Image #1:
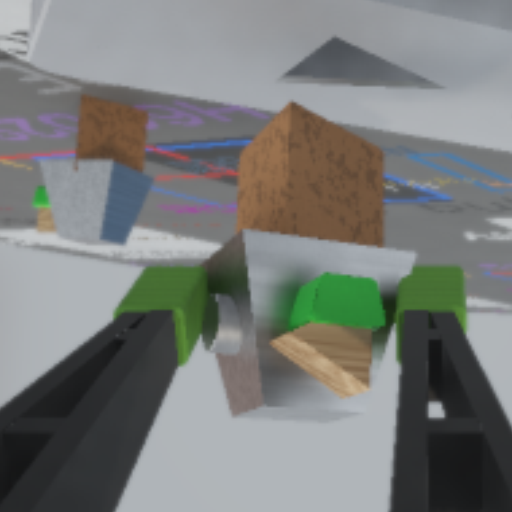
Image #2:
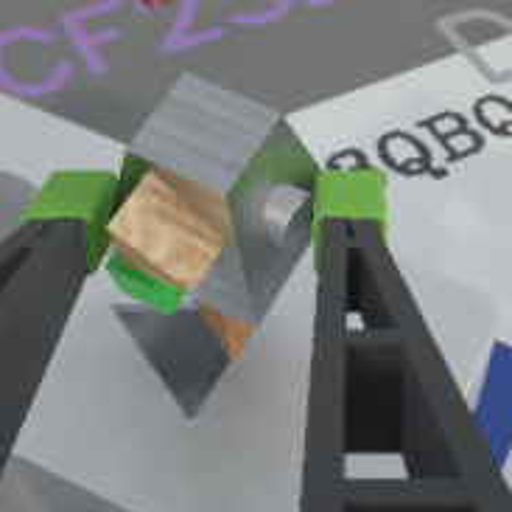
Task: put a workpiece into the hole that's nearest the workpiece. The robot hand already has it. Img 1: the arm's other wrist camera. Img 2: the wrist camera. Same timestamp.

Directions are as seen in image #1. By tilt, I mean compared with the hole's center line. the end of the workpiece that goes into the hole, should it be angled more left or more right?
right
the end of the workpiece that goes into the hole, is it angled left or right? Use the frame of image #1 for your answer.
left
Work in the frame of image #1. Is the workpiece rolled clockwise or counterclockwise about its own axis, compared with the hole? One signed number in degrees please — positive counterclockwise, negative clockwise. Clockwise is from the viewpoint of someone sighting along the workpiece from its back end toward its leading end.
-2
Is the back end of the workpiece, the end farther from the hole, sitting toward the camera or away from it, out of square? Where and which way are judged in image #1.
Toward the camera
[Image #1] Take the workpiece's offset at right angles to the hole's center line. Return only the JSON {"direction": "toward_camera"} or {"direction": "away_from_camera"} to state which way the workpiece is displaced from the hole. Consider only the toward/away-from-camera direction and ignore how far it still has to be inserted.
{"direction": "away_from_camera"}
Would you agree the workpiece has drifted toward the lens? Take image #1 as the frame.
No
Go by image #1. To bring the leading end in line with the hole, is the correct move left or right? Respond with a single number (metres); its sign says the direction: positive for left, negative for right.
-0.0063
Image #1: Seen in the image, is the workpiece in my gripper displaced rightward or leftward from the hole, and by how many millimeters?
Leftward, 6.3 mm
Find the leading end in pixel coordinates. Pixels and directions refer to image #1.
(305, 134)
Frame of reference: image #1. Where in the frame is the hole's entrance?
(352, 70)
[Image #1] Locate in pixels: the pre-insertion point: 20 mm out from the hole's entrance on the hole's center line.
(342, 205)
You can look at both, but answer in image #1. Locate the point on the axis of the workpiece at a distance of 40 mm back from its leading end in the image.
(297, 398)
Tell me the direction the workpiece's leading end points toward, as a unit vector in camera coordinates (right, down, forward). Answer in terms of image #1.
[0.00, -0.97, 0.23]
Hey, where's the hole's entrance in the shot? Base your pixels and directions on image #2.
(191, 342)
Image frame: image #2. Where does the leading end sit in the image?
(234, 289)
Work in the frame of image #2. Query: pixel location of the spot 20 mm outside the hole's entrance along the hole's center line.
(185, 265)
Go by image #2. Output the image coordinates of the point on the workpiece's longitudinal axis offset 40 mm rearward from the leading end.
(206, 142)
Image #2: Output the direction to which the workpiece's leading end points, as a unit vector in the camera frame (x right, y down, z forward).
[0.02, 0.54, 0.84]
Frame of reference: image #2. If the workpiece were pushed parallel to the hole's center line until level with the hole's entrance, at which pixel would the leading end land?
(235, 322)
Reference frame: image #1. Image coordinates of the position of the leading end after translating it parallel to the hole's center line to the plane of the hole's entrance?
(309, 76)
